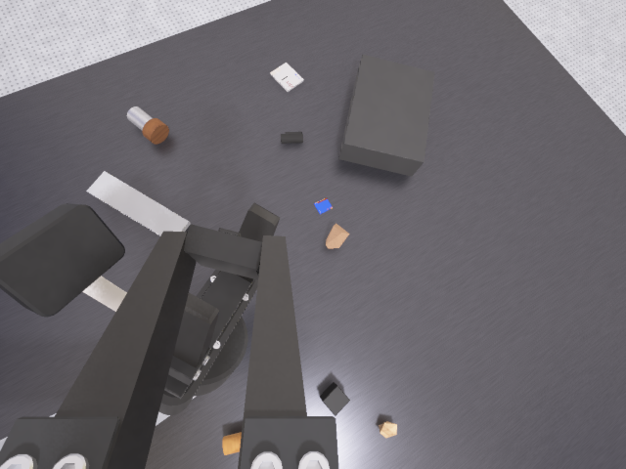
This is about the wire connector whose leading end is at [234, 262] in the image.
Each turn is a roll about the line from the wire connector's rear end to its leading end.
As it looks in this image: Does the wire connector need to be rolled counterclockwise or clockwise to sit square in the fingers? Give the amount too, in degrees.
Counterclockwise, 12 deg

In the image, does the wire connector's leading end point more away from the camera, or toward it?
Away

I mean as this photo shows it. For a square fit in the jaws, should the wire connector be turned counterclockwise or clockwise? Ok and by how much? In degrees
Counterclockwise, 12 deg

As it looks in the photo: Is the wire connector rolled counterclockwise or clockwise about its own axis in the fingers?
Clockwise

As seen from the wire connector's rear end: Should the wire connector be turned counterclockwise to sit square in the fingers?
Yes
